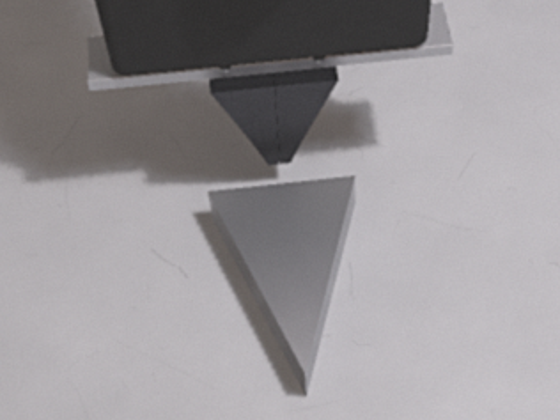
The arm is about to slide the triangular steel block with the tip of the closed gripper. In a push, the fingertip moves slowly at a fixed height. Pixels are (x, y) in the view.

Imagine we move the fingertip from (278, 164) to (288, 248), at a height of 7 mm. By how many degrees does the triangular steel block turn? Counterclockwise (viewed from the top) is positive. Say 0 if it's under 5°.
0
